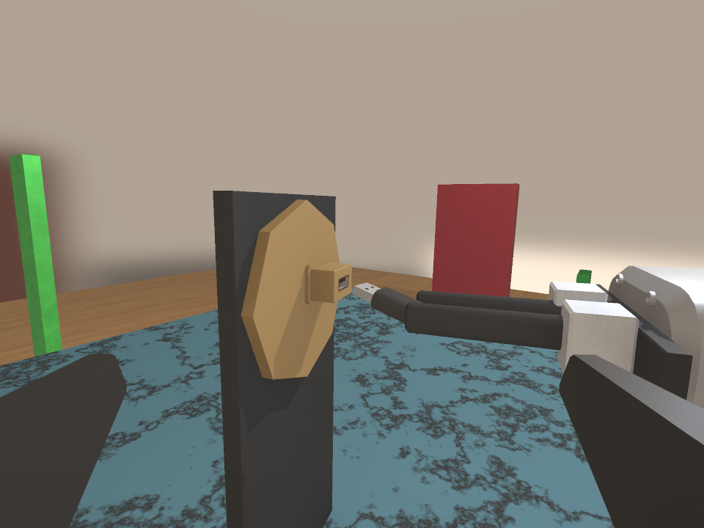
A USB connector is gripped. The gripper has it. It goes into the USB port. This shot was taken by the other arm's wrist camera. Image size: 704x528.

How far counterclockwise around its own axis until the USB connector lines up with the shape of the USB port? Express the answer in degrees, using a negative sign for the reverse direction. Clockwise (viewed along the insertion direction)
0
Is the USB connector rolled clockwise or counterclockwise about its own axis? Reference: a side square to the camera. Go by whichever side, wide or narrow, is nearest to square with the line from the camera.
counterclockwise
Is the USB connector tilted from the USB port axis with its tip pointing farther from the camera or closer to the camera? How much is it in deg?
farther, 10°
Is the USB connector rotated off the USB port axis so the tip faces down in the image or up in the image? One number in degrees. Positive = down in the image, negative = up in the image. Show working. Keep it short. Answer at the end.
Tip at (359, 288)
20 mm back along its center line: (393, 303)
If it were straight, that would be at (398, 292)
The difference has a component of 11.7 px down in the image
At about 2.09 px/mm, that's 11.7 / 2.09 = 5.6 mm
Its back end leans asin(5.6 / 20) = 16° that way, so its tip points up in the image
Final answer: -16
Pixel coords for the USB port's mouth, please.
(343, 282)
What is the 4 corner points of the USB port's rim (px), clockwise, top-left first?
(339, 280), (348, 276), (348, 285), (339, 290)
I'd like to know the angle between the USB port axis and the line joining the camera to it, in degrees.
69°
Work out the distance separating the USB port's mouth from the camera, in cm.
18.9 cm
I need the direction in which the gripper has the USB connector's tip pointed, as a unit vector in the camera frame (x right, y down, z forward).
[-0.80, -0.33, 0.50]
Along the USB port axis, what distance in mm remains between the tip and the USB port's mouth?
8.2 mm
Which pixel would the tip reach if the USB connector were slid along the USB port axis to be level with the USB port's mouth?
(344, 286)
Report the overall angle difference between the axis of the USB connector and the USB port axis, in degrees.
19°
